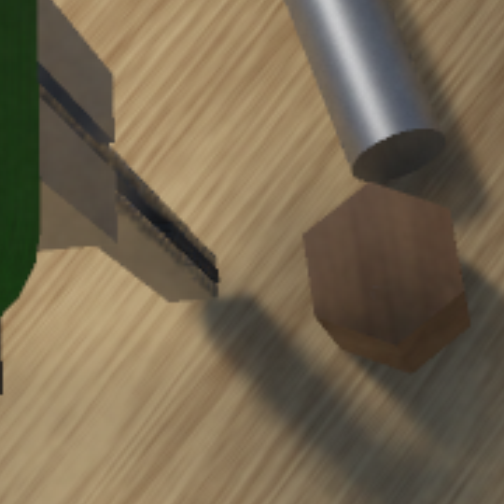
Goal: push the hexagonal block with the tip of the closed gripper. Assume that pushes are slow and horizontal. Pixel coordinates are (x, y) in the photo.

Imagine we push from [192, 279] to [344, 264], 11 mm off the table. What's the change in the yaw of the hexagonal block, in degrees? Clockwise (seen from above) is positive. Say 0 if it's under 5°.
12
